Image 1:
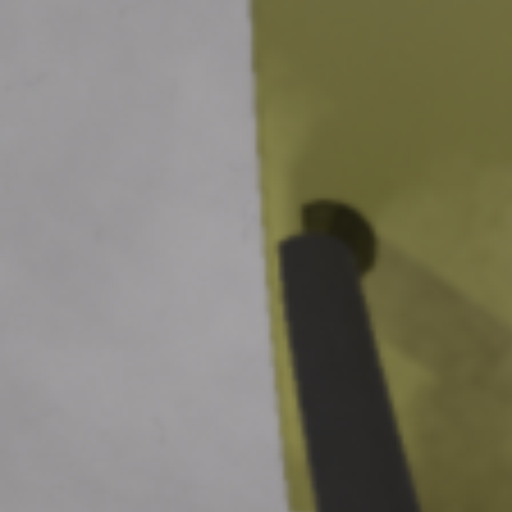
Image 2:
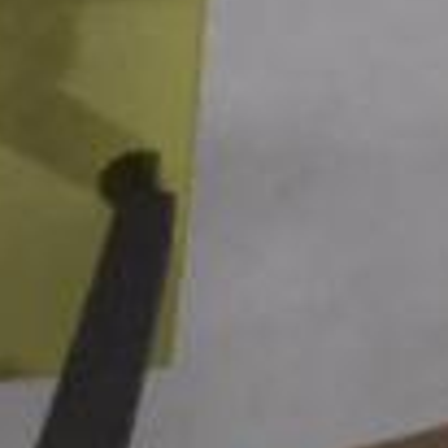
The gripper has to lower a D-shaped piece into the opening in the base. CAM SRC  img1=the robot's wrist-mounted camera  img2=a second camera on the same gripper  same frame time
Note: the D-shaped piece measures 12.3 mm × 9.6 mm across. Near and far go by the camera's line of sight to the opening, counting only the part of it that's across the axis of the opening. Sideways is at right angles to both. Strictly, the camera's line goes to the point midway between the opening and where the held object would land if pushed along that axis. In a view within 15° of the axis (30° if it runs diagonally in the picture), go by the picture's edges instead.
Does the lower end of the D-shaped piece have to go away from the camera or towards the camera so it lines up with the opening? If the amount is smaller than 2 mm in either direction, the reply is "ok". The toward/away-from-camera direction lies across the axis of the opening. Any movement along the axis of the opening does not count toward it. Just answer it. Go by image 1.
ok
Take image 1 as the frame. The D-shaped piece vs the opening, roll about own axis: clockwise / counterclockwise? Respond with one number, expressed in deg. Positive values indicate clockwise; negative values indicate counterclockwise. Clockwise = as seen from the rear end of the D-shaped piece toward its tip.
0
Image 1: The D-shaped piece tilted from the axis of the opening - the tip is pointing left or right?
Left
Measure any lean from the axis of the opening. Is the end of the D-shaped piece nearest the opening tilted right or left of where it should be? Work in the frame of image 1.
left
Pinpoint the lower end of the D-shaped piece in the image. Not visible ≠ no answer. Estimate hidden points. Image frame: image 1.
(307,271)
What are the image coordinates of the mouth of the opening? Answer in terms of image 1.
(330,244)
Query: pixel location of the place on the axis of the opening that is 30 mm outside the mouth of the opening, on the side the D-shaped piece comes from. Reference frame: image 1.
(272,364)
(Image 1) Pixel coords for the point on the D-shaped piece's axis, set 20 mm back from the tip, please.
(326,374)
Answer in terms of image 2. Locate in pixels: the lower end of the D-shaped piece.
(152,219)
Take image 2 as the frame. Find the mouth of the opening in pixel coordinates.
(136,181)
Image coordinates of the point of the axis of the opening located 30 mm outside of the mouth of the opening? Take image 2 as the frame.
(177,300)
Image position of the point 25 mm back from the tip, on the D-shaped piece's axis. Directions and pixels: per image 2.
(130,307)
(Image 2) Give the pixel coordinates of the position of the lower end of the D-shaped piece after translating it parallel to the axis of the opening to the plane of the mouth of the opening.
(140,185)
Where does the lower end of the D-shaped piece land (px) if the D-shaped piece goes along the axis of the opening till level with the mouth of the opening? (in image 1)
(324,238)
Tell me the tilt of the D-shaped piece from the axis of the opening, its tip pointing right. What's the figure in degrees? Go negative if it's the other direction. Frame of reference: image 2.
15
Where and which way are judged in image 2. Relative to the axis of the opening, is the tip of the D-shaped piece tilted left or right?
Right
